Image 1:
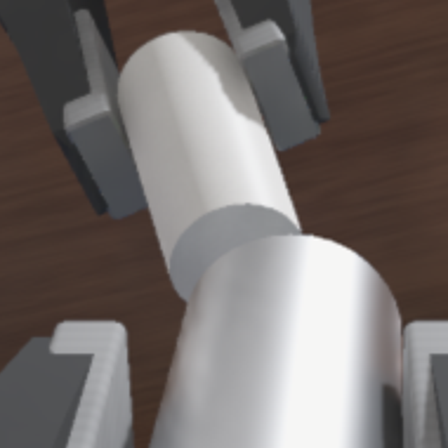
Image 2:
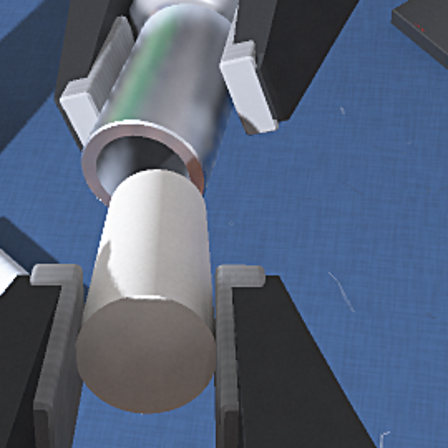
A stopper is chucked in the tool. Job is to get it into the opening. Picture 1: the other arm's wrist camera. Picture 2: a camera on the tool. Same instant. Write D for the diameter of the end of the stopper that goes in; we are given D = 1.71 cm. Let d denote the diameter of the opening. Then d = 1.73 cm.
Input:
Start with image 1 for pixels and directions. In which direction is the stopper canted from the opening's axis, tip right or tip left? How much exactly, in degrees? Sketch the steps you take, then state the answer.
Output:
Tip at [237, 260]
30 mm back along its center line: [195, 128]
If it were straight, that would be at [259, 159]
The difference has a component of 67.6 px left
At about 7.47 px/mm, that's 67.6 / 7.47 = 9.0 mm
Its back end leans asin(9.0 / 30) = 17° that way, so its tip points right
Answer: Right, 17°
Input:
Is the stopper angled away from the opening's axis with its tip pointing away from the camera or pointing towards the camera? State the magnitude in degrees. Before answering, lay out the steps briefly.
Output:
Tip at [237, 260]
30 mm back along its center line: [195, 128]
If it were straight, that would be at [259, 159]
The difference has a component of 24.5 px towards the camera
At about 6.86 px/mm, that's 24.5 / 6.86 = 3.6 mm
Its back end leans asin(3.6 / 30) = 7° that way, so its tip points away from the camera
Answer: Away, 7°
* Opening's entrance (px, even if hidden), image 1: [292, 330]
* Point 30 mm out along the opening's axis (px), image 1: [307, 212]
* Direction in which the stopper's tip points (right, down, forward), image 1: [0.24, 0.56, -0.79]
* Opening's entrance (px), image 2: [142, 174]
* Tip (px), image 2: [157, 213]
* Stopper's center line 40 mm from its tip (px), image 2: [146, 354]
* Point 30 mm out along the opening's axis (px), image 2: [93, 293]
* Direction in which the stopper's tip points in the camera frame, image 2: [0.00, -0.42, 0.91]
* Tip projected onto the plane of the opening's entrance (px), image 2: [176, 163]
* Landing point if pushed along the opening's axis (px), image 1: [225, 318]
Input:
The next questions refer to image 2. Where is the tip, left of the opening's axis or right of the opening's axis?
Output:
Right
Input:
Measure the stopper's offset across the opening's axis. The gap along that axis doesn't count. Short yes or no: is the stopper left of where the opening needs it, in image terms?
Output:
No
